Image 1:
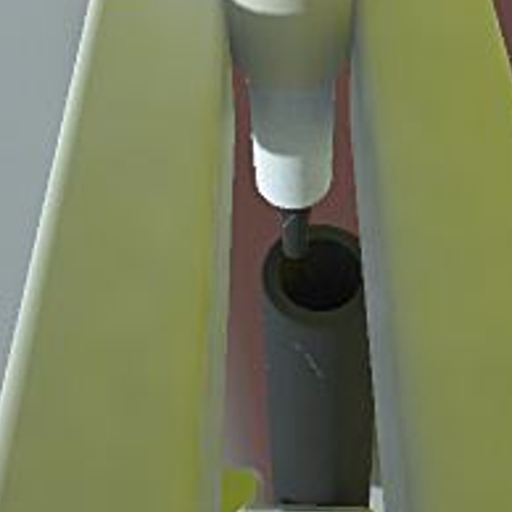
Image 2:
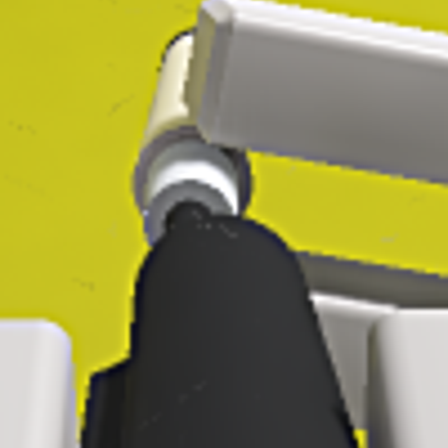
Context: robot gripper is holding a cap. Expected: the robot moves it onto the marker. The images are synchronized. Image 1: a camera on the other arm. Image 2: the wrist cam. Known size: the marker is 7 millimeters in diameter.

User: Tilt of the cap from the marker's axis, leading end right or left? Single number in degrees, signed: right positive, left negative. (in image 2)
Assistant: -1
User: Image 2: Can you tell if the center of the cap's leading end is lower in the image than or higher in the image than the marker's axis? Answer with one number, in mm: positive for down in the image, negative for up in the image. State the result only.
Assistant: 2.5
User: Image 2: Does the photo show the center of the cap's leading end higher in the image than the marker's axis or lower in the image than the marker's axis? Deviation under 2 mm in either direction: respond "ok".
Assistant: lower
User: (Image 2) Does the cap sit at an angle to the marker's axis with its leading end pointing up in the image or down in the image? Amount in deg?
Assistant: 0°
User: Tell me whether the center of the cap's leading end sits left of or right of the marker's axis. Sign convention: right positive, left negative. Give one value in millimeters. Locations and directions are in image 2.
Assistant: 2.0
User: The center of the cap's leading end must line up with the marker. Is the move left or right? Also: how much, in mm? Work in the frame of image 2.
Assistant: 2.0 mm left
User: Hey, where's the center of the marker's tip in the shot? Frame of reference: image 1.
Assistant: [295, 248]
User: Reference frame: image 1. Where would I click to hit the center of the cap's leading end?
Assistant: [320, 273]
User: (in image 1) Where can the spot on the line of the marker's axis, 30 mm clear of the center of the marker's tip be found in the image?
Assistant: [299, 410]
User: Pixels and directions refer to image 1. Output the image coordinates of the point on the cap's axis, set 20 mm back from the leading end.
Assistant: [320, 391]
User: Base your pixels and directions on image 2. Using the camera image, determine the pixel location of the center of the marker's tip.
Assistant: [187, 256]
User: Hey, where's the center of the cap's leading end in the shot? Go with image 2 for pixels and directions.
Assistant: [220, 297]
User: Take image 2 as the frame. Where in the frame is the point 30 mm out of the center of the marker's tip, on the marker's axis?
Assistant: [178, 392]
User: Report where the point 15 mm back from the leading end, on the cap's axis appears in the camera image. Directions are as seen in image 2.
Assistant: [227, 363]
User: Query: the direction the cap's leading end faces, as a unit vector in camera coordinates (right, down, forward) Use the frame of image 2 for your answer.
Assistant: [0.01, -0.14, 0.99]
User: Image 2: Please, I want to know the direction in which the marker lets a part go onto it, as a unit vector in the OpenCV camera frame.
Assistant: [0.04, -0.14, 0.99]
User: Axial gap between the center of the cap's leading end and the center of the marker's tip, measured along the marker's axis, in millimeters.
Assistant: 0.2 mm
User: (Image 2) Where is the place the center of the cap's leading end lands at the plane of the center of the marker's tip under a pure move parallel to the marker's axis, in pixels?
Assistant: [220, 297]
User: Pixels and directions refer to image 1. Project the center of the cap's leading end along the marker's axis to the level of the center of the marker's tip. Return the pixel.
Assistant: [320, 272]
